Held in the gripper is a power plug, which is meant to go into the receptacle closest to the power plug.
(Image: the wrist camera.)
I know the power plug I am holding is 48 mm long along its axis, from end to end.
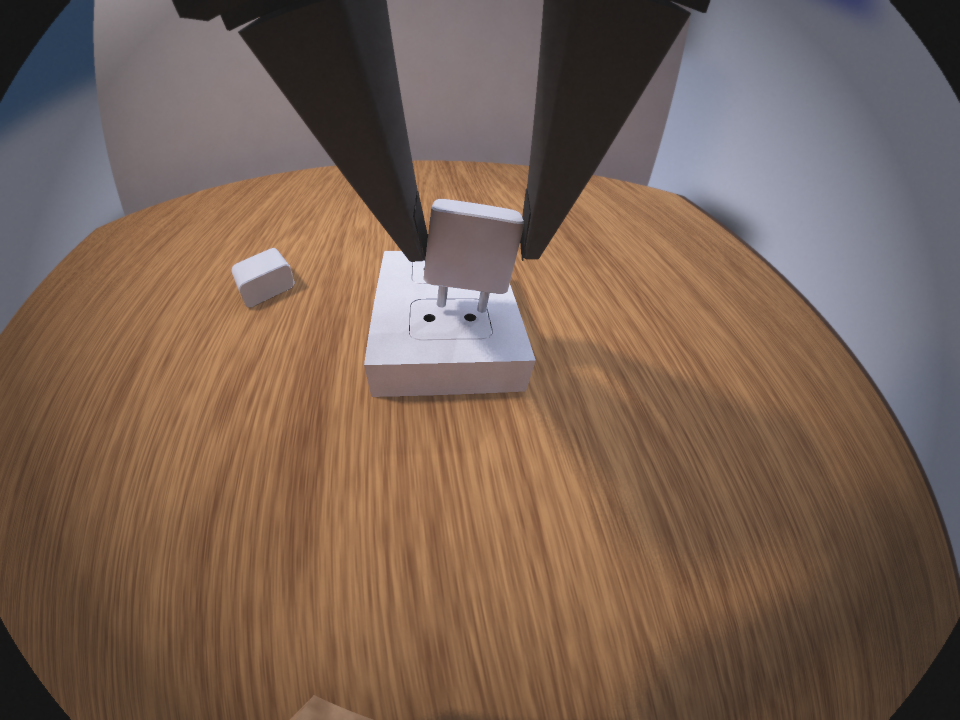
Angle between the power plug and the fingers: 33°
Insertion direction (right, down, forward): [-0.10, 0.69, 0.72]
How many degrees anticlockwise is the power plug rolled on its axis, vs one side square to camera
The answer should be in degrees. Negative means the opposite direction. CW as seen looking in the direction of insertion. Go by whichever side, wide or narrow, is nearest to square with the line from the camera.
+4
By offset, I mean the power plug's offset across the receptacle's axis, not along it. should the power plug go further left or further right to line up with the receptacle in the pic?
further left
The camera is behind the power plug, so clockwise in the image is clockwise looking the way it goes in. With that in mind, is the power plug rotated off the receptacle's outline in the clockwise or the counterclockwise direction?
It's rotated off in the clockwise direction.
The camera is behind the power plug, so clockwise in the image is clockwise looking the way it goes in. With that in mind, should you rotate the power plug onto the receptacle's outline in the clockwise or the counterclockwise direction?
Rotate it in the counterclockwise direction.
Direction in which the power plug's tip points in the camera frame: [-0.17, 0.75, 0.64]
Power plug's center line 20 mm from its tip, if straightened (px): (464, 271)
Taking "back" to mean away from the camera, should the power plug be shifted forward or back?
forward
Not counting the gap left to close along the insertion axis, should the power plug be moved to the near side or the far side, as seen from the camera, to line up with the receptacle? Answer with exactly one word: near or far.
near
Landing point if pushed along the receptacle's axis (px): (460, 313)
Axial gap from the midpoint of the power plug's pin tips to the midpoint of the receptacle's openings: 3.1 mm
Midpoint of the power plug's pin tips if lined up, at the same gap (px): (450, 312)
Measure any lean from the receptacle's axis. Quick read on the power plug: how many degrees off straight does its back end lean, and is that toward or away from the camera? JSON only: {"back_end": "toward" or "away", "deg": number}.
{"back_end": "away", "deg": 6}
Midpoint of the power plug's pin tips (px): (461, 308)
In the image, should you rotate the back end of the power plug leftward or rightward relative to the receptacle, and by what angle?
Leftward, 4°
